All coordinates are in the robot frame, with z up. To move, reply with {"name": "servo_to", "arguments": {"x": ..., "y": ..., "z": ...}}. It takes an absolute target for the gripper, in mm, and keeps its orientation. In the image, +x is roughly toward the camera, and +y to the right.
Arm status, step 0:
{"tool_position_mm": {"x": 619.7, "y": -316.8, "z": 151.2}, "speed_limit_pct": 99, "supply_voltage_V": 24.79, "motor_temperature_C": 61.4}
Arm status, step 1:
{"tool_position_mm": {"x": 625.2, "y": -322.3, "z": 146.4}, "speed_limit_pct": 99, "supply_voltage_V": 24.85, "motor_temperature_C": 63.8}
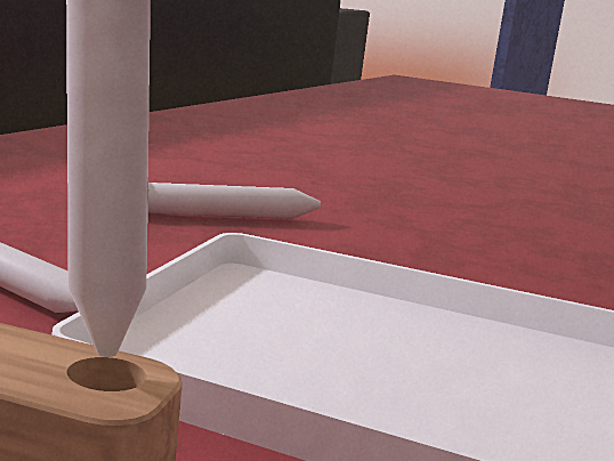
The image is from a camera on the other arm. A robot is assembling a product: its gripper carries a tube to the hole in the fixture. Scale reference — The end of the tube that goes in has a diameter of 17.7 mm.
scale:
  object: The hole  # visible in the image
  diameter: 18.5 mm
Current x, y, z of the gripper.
{"x": 625.2, "y": -322.3, "z": 146.4}

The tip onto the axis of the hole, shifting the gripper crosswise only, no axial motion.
{"name": "servo_to", "arguments": {"x": 625.1, "y": -322.1, "z": 146.4}}
